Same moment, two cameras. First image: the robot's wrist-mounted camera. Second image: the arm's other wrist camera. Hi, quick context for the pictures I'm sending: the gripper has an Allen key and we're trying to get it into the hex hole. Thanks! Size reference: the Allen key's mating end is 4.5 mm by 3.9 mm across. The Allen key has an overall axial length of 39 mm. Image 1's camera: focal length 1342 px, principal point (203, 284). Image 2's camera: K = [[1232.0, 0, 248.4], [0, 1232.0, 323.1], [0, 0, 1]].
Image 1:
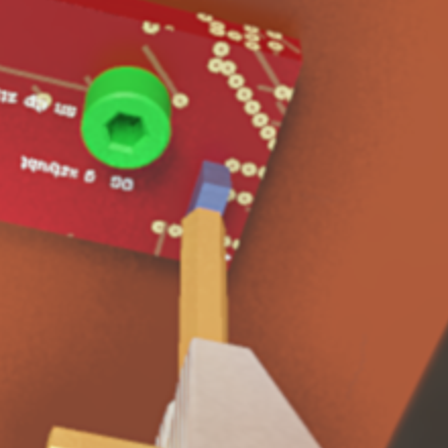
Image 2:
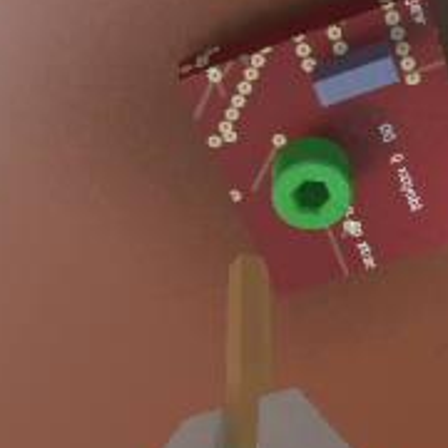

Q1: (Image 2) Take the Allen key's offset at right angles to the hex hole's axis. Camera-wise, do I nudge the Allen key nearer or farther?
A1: farther

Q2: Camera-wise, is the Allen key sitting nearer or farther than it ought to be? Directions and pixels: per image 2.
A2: nearer

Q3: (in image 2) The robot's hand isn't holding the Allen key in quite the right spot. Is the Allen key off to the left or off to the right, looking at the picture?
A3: It's off to the left.

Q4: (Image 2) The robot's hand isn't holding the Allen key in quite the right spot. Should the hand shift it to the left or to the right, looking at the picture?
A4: It should shift it to the right.
